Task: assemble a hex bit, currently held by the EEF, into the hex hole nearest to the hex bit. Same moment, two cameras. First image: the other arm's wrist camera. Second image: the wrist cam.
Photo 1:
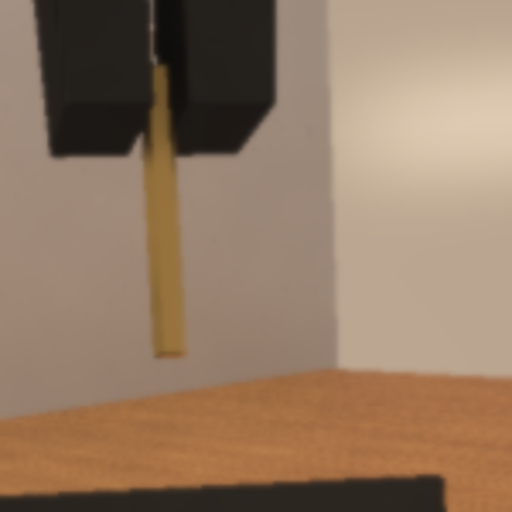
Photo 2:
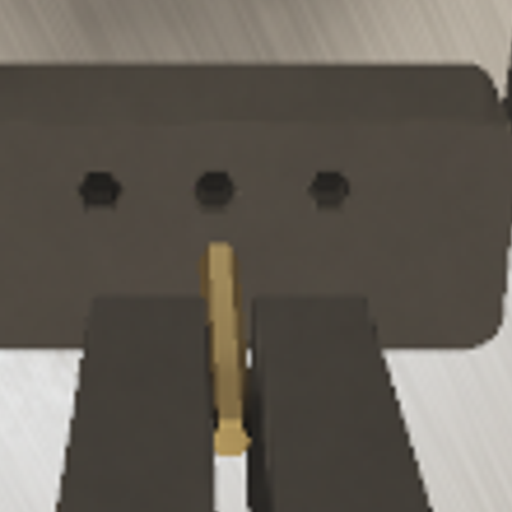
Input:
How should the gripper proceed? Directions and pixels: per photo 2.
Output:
It's lined up and straight, so push it straight in.
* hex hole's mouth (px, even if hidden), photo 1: [177, 489]
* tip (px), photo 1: [170, 356]
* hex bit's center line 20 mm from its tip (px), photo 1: [160, 175]
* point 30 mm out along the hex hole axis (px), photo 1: [162, 218]
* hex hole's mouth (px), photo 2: [214, 192]
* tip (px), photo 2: [218, 259]
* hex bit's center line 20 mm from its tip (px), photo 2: [225, 367]
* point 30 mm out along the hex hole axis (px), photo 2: [223, 339]
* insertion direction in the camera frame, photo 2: [-0.01, -0.51, 0.86]
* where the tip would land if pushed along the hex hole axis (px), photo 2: [214, 192]
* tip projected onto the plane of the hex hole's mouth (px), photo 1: [177, 489]
